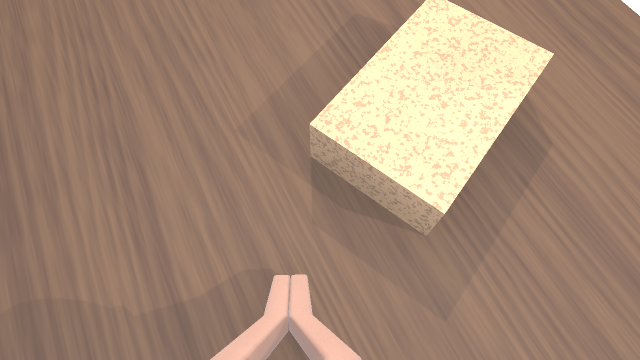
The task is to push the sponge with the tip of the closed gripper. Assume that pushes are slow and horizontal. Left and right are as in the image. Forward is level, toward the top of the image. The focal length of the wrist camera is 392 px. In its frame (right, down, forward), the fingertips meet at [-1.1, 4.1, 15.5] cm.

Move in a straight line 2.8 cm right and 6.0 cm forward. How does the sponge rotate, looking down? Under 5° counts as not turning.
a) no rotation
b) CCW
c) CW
c

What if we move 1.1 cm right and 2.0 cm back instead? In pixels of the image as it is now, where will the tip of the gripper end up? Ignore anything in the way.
[318, 339]

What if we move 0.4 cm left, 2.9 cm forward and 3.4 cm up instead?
[274, 180]

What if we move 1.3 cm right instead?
[323, 284]
